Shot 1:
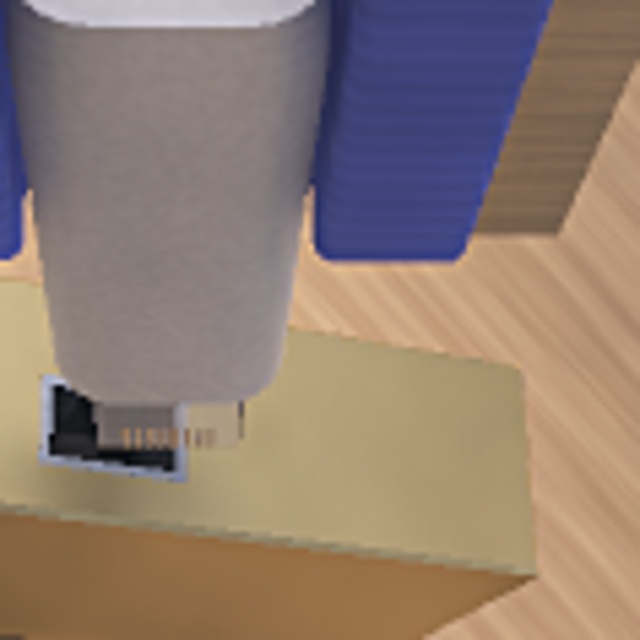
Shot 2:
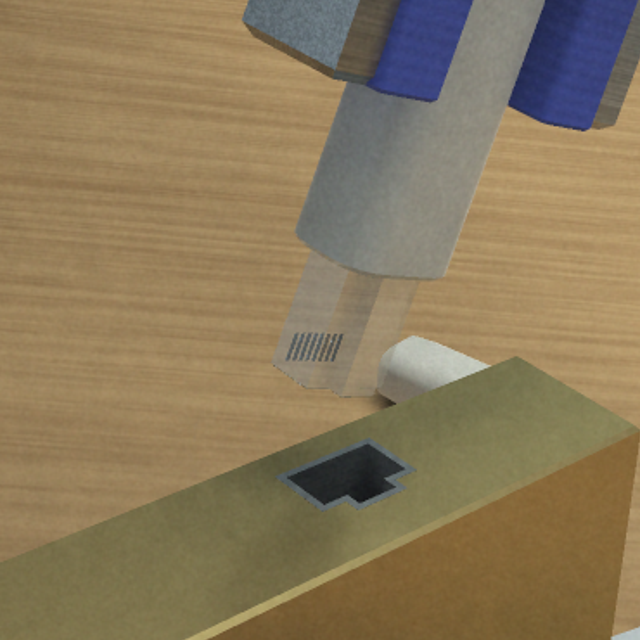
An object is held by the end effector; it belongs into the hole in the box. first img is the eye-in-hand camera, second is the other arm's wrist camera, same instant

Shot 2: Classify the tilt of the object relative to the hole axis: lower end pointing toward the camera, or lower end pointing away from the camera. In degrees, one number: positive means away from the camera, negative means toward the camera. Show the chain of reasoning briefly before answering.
If it were straight, the object would be seen about 60° from end-on
It's seen about 72° from end-on
Its top leans 72 - 60 = 12° away from the camera, so its lower end points toward the camera
Answer: -12
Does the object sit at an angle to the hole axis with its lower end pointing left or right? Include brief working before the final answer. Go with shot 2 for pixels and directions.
Lower end at [326, 377]
30 mm back along its center line: [412, 135]
If it were straight, that would be at [341, 136]
The difference has a component of 72.1 px right
At about 9.18 px/mm, that's 72.1 / 9.18 = 7.9 mm
Its top leans asin(7.9 / 30) = 15° that way, so its lower end points left
Answer: left
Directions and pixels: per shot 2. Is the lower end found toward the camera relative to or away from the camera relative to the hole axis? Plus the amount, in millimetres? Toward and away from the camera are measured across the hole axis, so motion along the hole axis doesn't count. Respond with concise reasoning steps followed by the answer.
Shot 2: lower end at [326, 377], hole at [346, 473]
Shot 1: lower end at [169, 413], hole at [114, 428]
Let g be the gap along the axis, d the offset away from shot 2's camera, and s the offset to the right in shot 2
s ≈ -3.1 mm
In shot 2 it looks 10.8 mm out along the axis: 0.83 g + 0.55 d + 0.01 s = 10.8
In shot 1 it looks 3.8 mm out along the axis: 0.48 g - 0.87 d + 0.11 s = 3.8
Solving: g = 11.9 mm, d = 1.8 mm
Answer: 1.8 mm away
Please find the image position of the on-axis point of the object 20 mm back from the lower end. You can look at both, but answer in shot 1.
[168, 290]
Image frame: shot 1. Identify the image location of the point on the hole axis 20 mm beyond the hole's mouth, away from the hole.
[187, 332]
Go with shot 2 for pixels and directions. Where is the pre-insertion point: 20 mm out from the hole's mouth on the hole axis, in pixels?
[357, 322]
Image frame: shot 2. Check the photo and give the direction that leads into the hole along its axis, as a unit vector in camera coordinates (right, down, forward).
[-0.13, 0.92, 0.37]
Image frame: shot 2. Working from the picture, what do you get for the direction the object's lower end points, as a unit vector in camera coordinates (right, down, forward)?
[-0.35, 0.93, 0.12]
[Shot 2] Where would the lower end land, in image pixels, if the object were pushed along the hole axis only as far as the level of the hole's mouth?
[320, 464]
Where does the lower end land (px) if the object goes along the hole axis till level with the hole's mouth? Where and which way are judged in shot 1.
[127, 463]
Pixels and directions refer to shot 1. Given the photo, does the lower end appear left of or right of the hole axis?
right
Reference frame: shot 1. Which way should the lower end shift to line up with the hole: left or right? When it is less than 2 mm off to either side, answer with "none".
none
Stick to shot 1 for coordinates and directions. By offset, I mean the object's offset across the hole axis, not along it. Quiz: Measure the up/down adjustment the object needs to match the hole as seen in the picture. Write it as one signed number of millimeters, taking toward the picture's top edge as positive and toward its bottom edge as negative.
+3.3 mm
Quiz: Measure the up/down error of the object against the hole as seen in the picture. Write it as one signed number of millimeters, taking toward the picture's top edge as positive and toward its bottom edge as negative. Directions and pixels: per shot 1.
-3.3 mm
